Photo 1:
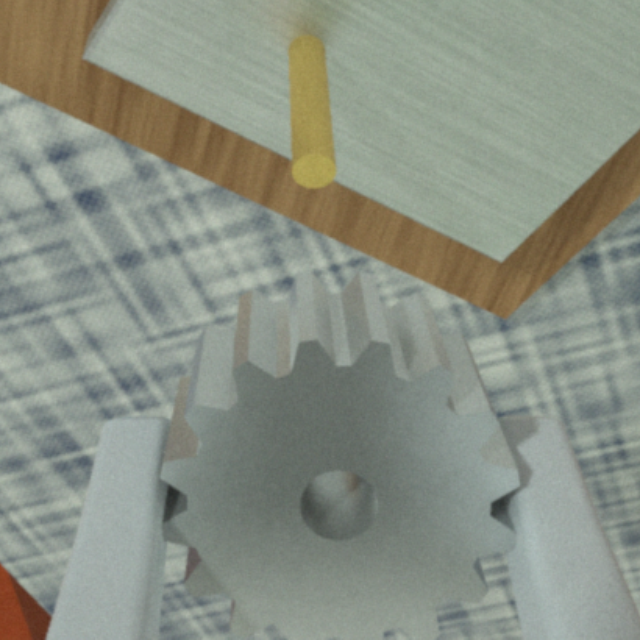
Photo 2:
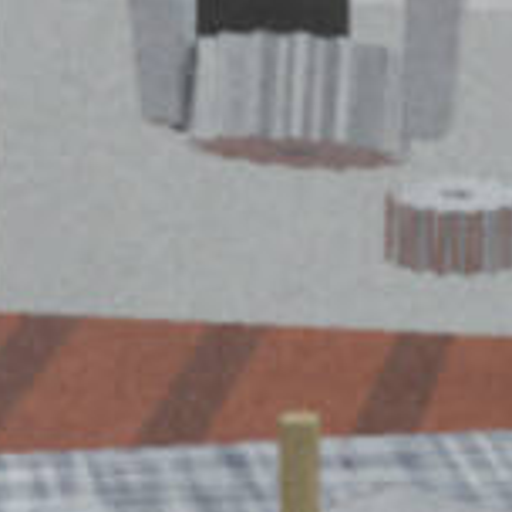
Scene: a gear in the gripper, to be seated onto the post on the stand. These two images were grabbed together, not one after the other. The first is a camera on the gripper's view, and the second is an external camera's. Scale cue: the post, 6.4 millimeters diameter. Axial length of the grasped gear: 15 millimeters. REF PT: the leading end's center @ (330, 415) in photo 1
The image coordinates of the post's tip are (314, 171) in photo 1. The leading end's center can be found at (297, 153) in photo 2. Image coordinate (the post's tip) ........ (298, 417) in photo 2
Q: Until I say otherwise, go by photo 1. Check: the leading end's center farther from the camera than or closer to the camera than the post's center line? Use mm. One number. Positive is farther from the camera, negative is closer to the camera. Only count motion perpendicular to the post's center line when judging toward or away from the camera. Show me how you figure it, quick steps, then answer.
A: Photo 1: leading end at (330, 415), post at (314, 171)
Photo 2: leading end at (297, 153), post at (298, 417)
Let g be the gap along the axis, d the offset away from photo 1's camera, and s the offset to the right in photo 1
s ≈ 0.1 mm
In photo 1 it looks 26.4 mm out along the axis: 0.64 g + 0.77 d = 26.4
In photo 2 it looks 39.4 mm out along the axis: 0.95 g - 0.3 d - 0.04 s = 39.4
Solving: g = 41.4 mm, d = -0.2 mm
=> -0.2
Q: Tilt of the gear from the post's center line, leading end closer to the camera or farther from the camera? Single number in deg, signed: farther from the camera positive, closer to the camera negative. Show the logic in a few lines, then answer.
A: If it were straight, the gear would be seen about 54° from end-on
It's seen about 32° from end-on
Its back end leans 54 - 32 = 22° closer to the camera, so its leading end points farther from the camera
=> 22
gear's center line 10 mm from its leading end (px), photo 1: (335, 473)
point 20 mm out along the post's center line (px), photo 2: (298, 292)
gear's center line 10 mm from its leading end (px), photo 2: (302, 86)
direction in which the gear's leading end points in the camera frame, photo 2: [-0.06, 1.00, 0.04]
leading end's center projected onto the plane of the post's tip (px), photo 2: (299, 417)
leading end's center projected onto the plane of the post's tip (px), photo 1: (314, 170)
